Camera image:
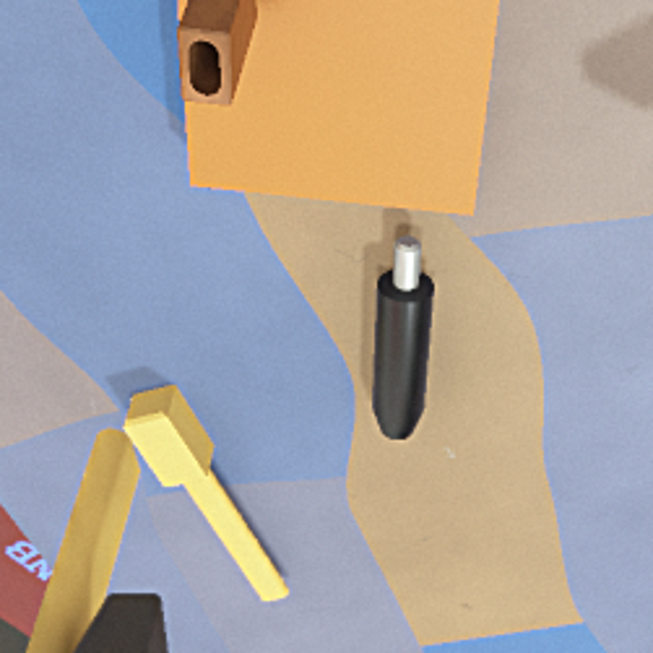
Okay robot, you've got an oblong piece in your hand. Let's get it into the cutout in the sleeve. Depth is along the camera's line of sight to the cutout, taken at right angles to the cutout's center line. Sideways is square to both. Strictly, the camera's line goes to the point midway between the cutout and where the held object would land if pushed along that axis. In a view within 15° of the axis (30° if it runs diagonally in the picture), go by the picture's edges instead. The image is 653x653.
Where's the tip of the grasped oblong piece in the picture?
x=118, y=455

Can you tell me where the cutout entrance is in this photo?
x=204, y=68

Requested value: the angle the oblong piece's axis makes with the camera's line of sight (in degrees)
46.0

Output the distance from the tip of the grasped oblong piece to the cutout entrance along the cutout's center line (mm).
84

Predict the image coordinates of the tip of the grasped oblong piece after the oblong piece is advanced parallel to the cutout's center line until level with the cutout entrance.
x=229, y=86

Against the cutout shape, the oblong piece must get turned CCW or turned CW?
CW

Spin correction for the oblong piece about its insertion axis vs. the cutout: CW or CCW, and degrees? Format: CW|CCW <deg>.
CW 6.9

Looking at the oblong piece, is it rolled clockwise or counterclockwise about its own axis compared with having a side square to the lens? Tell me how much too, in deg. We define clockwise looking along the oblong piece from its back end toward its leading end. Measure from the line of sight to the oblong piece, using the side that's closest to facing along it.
23.9 degrees counterclockwise

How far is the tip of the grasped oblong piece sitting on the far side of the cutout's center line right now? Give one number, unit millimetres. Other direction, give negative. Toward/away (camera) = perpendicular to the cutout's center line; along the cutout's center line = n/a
1

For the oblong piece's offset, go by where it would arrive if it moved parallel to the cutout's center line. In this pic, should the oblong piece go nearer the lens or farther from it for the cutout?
Nearer

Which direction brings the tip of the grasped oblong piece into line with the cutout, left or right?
Left

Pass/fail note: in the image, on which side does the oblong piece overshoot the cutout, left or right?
Right

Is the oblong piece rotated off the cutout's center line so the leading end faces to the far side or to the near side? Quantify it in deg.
0.0 degrees
